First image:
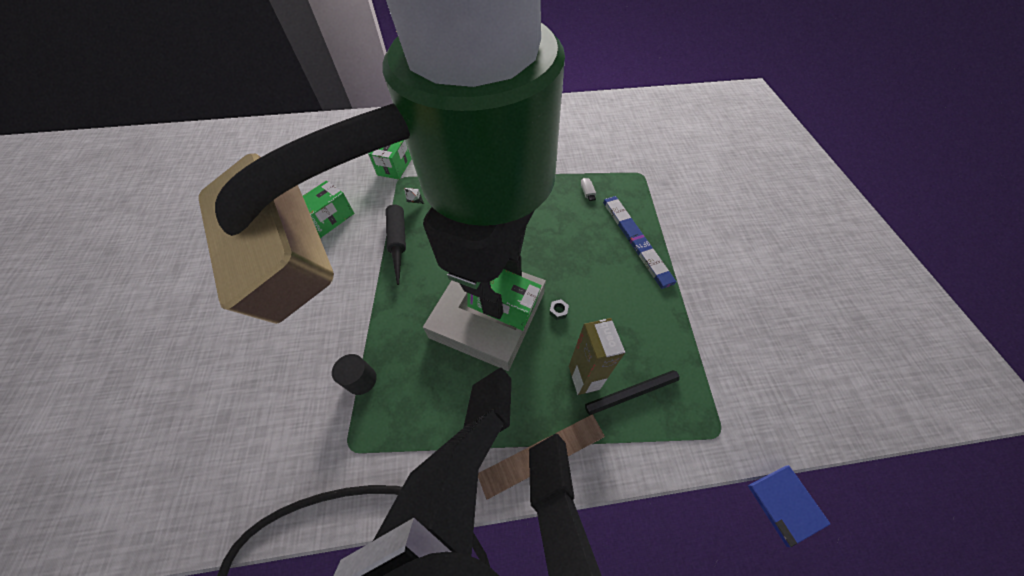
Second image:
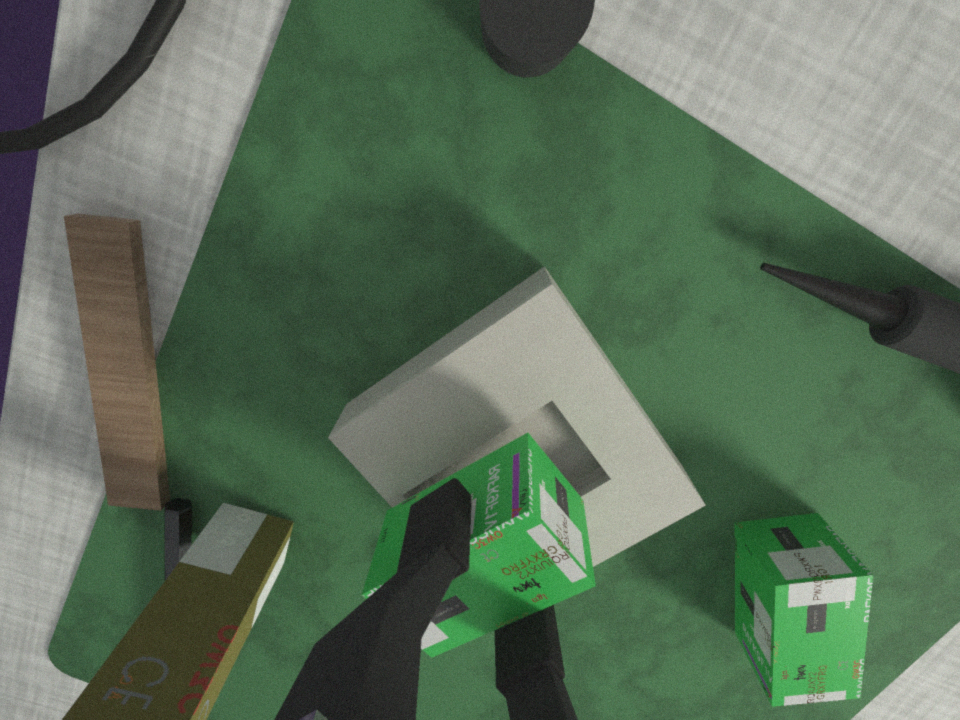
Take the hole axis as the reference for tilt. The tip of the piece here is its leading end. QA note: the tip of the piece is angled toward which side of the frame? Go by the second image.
Right

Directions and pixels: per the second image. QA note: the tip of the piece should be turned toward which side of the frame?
Left

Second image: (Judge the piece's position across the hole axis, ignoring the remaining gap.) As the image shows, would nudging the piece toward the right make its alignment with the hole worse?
No

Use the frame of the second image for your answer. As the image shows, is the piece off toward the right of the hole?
No

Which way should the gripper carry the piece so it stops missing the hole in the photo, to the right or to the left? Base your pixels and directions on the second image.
It should carry it to the right.

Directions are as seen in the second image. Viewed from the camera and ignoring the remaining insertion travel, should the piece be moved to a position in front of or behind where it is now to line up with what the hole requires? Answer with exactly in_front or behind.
in_front

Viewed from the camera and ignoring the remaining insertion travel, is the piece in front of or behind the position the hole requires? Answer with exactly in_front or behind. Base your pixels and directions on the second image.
behind

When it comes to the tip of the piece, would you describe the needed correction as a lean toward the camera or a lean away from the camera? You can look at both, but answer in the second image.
Away

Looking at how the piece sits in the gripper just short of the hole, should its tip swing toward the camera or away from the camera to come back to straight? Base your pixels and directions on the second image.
Its tip should swing 6° away from the camera.

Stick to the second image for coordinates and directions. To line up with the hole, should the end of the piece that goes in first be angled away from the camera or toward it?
away
